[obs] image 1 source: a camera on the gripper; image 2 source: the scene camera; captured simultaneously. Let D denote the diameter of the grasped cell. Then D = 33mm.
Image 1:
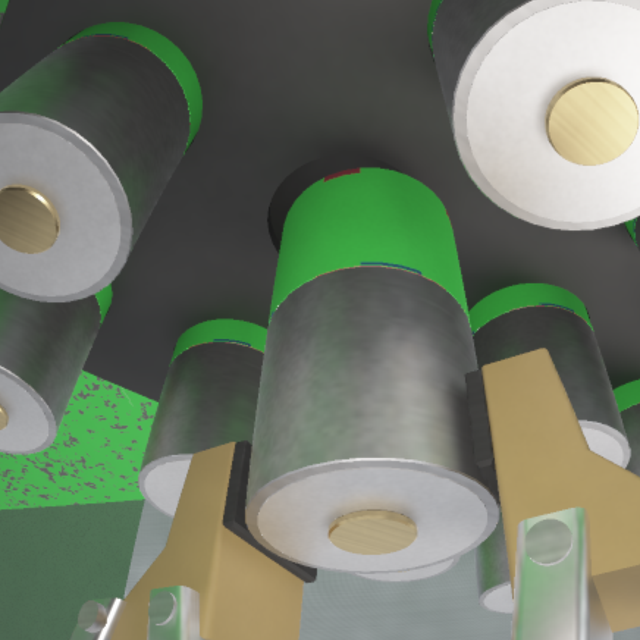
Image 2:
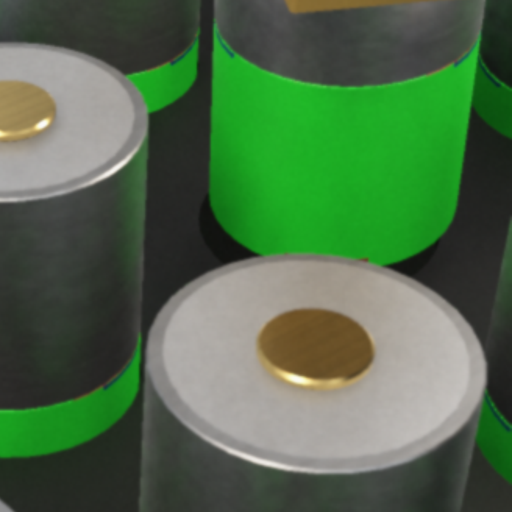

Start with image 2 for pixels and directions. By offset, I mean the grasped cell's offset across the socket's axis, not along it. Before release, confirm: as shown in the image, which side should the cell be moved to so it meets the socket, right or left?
Left
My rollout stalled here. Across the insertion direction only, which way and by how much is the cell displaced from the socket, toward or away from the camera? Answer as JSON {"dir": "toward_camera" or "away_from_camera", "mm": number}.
{"dir": "toward_camera", "mm": 4.5}
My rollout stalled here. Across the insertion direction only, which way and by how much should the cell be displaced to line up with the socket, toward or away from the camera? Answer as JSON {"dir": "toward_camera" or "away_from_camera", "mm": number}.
{"dir": "away_from_camera", "mm": 4.5}
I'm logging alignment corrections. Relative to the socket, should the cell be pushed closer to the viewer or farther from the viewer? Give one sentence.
It should be pushed farther from the viewer.
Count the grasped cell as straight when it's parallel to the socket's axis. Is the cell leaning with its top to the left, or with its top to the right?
Top to the left
